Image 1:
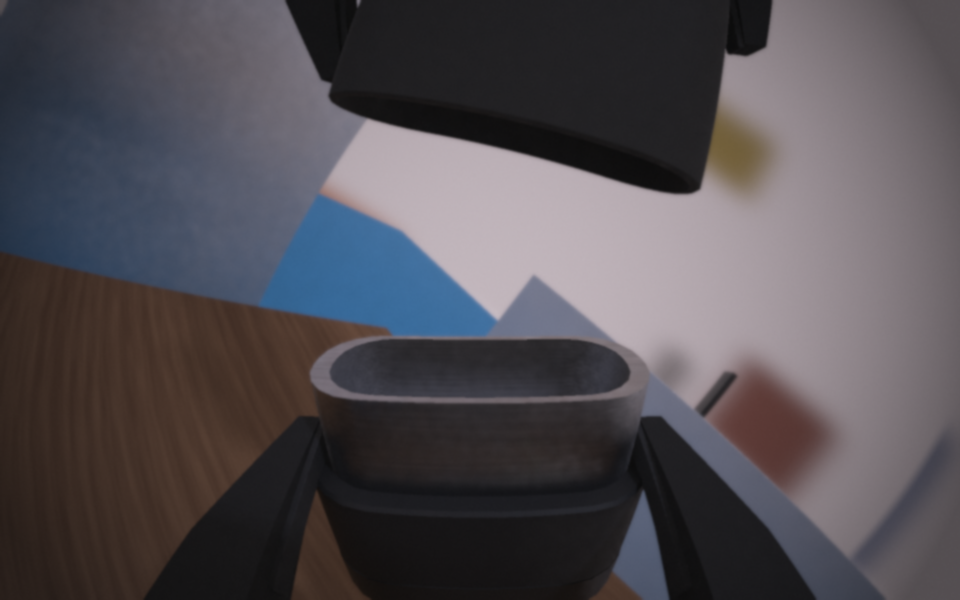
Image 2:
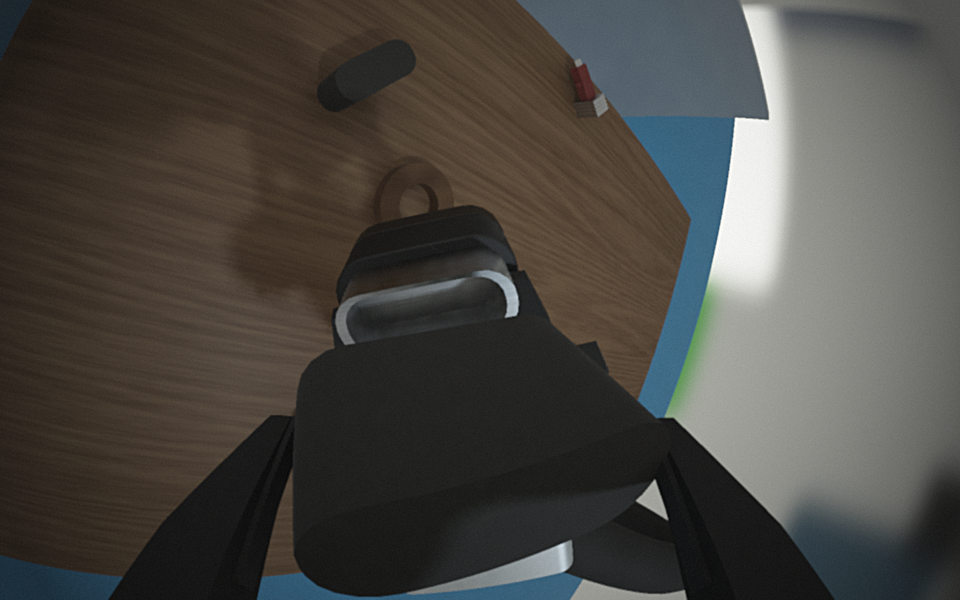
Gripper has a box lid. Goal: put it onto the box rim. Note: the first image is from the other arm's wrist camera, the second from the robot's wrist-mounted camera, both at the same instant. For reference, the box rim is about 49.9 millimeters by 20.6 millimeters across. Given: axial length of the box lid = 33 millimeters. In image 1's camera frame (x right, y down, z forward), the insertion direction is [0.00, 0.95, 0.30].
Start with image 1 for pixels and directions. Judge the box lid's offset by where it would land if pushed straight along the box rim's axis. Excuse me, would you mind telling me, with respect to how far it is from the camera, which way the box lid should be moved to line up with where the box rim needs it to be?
Nearer the camera
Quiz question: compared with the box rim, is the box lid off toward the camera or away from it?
Away from it
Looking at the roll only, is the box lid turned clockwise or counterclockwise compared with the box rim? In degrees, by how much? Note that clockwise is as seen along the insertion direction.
10 degrees clockwise
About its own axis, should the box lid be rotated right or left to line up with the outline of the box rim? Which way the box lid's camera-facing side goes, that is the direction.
Right
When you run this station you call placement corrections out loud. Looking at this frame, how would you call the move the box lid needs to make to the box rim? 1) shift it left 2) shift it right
1
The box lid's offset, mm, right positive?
4 mm
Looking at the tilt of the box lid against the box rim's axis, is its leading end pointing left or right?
Left
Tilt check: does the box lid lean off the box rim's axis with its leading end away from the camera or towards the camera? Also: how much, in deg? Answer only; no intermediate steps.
3 degrees towards
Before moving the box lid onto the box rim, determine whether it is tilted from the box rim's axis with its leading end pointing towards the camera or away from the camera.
Towards
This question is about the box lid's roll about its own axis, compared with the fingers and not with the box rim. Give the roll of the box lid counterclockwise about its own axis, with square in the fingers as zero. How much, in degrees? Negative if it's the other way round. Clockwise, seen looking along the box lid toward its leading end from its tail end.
+1
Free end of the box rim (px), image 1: (480, 364)
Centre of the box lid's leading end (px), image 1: (508, 137)
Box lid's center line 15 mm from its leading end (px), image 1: (534, 43)
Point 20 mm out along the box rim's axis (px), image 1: (480, 223)
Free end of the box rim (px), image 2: (425, 317)
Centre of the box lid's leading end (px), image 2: (438, 383)
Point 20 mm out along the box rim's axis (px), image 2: (424, 364)
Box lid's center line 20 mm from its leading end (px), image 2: (473, 457)
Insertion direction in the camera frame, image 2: [-0.11, -0.49, 0.86]
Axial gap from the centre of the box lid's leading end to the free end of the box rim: 32 mm
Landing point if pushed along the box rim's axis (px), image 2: (436, 301)
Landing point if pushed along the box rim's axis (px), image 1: (505, 352)
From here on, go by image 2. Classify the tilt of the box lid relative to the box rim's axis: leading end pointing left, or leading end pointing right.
Left
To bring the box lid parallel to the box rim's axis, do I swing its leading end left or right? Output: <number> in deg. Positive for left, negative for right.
-14
